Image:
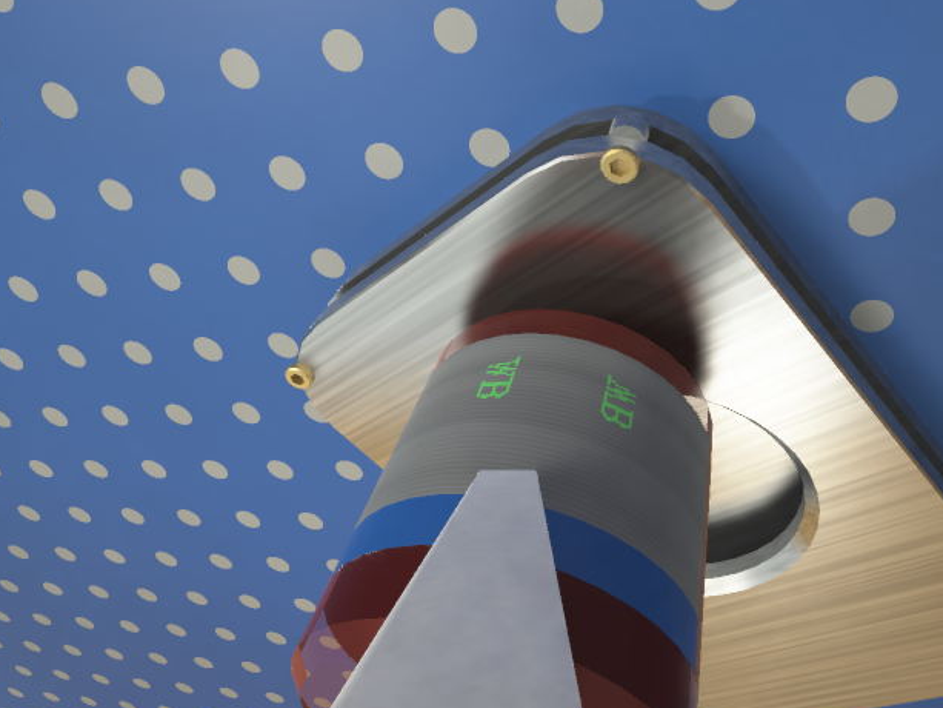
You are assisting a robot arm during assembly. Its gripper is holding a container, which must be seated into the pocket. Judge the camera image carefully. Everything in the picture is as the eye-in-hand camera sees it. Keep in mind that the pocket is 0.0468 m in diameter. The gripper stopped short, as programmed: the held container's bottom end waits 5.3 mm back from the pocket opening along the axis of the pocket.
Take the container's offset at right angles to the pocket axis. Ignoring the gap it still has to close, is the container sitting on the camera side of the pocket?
Yes

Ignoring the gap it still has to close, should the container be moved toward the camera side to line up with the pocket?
No
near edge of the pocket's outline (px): (679, 404)
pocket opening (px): (656, 504)

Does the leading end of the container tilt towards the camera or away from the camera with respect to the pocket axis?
towards

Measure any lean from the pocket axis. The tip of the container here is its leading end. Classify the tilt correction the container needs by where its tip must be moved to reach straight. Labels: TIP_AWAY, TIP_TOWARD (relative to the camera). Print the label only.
TIP_AWAY
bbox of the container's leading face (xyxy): [450, 312, 698, 489]
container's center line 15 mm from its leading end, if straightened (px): (548, 494)

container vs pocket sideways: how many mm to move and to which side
15.3 mm, right

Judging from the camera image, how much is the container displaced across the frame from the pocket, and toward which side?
15.3 mm toward the left
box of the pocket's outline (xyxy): [518, 400, 804, 590]
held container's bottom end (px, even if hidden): (570, 408)
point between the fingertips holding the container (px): (517, 615)
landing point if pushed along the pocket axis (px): (577, 383)
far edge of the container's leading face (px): (562, 485)
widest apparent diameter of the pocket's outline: 291 px
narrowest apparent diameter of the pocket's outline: 184 px
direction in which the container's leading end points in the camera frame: [0.21, -0.57, 0.79]
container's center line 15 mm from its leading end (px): (547, 497)
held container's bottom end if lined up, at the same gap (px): (653, 531)
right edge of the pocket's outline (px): (801, 534)
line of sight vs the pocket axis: 52 deg

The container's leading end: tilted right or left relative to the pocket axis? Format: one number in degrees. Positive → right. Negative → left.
1

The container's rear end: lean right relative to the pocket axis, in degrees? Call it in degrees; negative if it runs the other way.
-1
